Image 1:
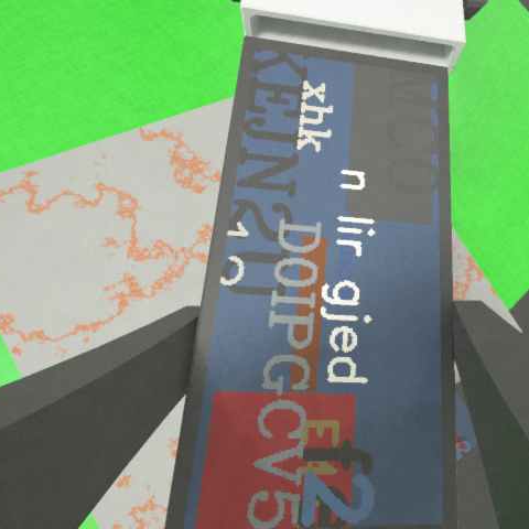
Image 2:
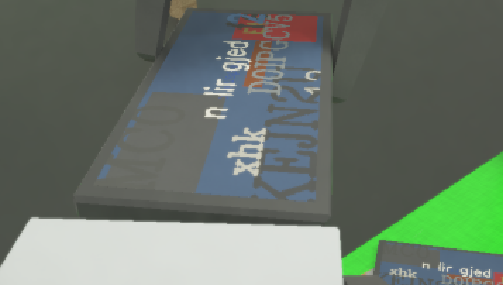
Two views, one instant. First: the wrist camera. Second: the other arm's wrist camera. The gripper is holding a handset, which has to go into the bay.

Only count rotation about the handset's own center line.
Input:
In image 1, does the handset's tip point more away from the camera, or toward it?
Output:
Away
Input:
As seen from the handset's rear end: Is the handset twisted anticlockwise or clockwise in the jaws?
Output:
Clockwise
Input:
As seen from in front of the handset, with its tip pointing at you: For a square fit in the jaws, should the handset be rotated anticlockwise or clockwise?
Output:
Clockwise
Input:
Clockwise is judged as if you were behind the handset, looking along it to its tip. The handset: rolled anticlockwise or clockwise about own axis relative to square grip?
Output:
Clockwise
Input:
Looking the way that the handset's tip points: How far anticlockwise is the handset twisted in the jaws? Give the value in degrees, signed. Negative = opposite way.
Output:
-12
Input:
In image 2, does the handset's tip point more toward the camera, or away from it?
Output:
Toward
